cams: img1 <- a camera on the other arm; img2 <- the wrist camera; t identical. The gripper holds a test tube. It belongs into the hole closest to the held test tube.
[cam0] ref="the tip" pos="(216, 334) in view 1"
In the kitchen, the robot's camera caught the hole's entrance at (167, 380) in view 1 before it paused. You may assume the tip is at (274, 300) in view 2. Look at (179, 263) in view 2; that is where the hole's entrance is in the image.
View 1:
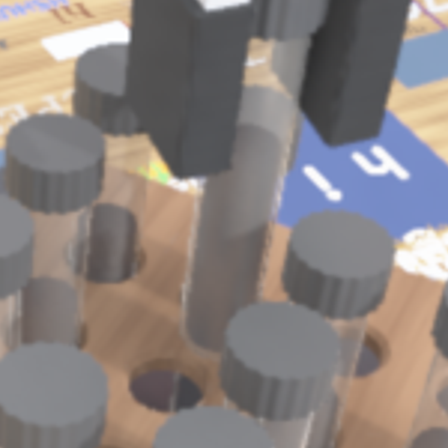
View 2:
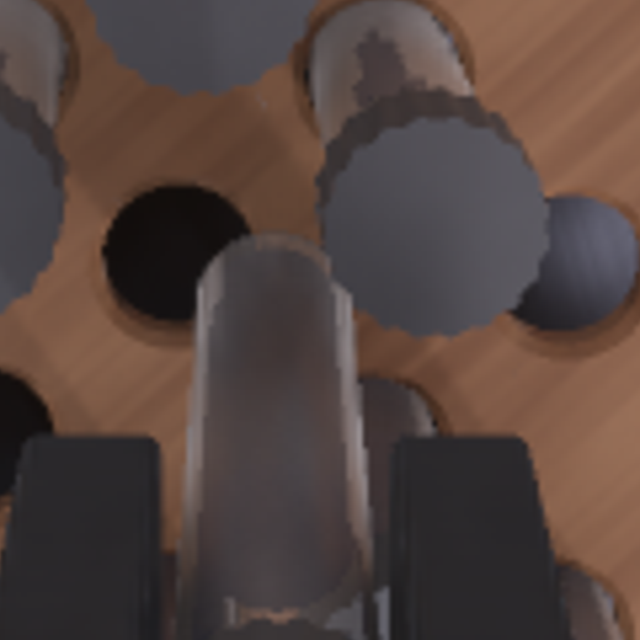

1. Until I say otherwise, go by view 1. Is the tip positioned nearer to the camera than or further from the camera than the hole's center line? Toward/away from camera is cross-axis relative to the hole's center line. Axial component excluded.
Further
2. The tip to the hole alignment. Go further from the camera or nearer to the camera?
Nearer
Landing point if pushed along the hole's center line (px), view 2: (269, 264)
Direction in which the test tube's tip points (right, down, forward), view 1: [-0.03, 0.63, 0.77]
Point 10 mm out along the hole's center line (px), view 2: (180, 310)
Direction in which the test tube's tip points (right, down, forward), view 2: [0.00, -0.19, 0.98]
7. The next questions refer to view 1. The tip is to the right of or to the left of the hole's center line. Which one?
Right
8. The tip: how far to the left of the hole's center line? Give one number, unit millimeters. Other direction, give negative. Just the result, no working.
-5.8
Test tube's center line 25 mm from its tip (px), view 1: (236, 202)
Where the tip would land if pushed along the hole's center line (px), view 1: (209, 372)
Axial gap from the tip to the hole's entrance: 7.6 mm
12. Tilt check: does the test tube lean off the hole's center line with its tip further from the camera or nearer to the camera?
Further
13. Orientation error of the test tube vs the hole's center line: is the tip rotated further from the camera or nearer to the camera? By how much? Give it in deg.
Further, 3.7°
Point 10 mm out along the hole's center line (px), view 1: (175, 330)
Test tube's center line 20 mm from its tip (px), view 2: (275, 425)
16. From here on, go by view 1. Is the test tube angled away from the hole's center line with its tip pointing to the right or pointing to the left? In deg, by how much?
Right, 0.7°
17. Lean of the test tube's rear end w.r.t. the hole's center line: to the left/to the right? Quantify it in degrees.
Left, 0.7°
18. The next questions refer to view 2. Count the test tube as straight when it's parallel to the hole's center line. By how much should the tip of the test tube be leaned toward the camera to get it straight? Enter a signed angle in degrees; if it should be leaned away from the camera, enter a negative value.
-2.7°
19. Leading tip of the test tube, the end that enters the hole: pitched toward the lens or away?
Toward the lens
